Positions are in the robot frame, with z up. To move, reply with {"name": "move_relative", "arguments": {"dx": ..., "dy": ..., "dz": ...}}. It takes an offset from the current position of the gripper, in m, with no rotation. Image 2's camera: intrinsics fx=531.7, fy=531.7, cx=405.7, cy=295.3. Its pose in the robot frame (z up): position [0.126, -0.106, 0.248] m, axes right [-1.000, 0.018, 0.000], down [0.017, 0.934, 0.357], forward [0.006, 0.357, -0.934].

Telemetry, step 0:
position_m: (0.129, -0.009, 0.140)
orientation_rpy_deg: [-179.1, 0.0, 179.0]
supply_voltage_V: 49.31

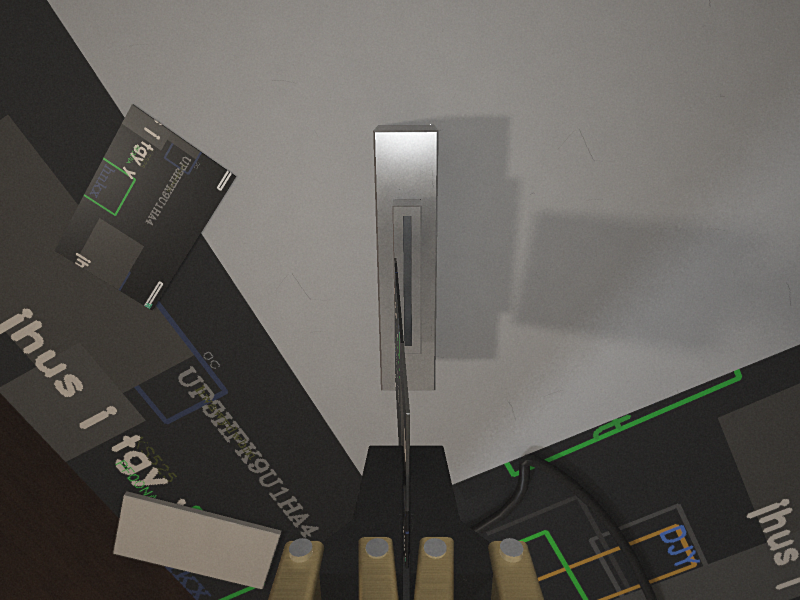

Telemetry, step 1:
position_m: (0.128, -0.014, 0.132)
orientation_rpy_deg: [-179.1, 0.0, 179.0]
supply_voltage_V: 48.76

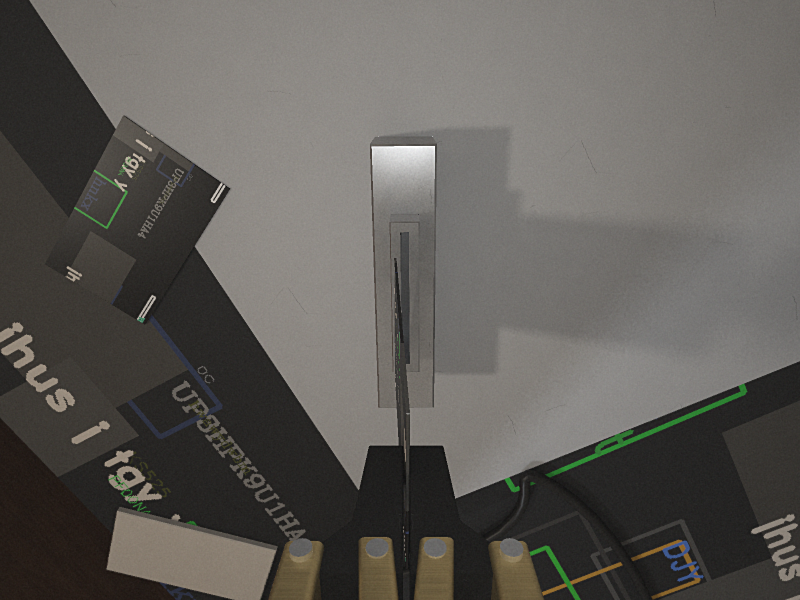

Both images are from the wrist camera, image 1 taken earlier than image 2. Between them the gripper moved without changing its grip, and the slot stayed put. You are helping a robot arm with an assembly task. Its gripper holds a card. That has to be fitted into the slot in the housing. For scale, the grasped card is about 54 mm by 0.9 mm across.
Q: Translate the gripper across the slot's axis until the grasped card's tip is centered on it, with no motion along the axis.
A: {"name": "move_relative", "arguments": {"dx": -0.004, "dy": -0.006, "dz": 0.000}}
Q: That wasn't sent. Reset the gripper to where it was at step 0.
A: {"name": "move_relative", "arguments": {"dx": 0.001, "dy": 0.005, "dz": 0.008}}
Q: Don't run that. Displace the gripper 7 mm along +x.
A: {"name": "move_relative", "arguments": {"dx": 0.007, "dy": 0.000, "dz": 0.000}}
